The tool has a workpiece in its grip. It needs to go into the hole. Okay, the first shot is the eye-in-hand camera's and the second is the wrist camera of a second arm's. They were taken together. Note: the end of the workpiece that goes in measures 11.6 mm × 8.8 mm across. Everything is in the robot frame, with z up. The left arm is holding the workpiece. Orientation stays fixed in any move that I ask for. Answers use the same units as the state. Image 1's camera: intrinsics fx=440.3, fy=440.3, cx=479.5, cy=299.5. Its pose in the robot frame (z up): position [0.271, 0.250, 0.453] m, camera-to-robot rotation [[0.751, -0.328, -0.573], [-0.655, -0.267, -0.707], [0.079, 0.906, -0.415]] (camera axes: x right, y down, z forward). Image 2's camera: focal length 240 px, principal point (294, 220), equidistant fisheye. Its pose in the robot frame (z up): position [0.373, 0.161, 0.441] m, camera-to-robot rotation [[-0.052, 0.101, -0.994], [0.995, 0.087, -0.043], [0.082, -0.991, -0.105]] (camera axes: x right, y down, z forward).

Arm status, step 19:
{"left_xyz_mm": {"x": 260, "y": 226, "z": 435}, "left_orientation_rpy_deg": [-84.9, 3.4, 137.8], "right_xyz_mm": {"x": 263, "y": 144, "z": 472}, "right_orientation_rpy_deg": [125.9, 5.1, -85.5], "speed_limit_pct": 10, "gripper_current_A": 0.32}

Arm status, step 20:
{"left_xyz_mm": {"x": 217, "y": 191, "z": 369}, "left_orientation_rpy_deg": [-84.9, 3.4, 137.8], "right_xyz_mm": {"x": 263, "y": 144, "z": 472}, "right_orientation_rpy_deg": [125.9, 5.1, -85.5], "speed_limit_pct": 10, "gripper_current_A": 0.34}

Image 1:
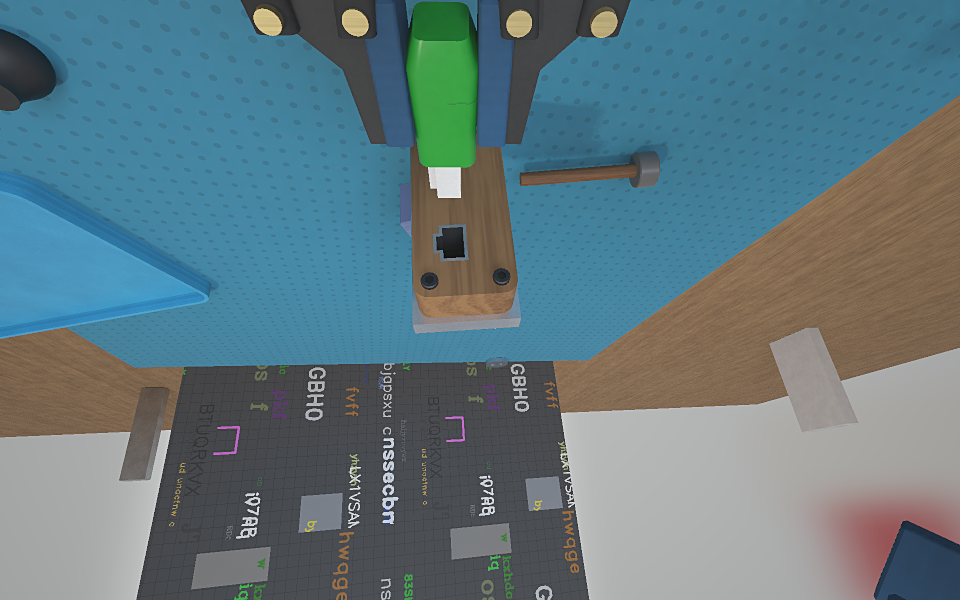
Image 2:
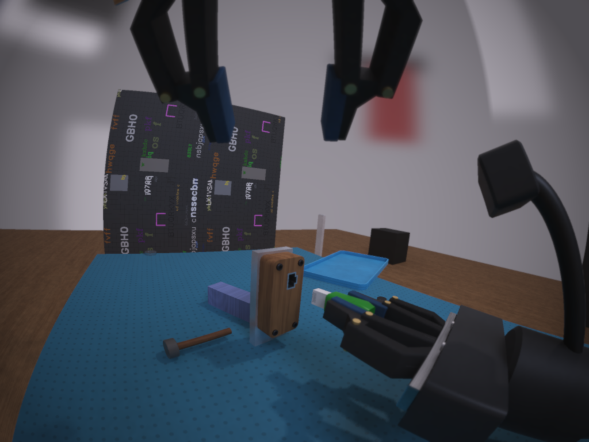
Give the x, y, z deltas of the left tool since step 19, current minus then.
{"x": -43, "y": -35, "z": -66}
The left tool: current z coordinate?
369
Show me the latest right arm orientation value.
[125.9, 5.1, -85.5]
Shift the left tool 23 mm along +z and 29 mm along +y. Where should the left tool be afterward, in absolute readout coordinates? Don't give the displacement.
{"x": 217, "y": 220, "z": 392}
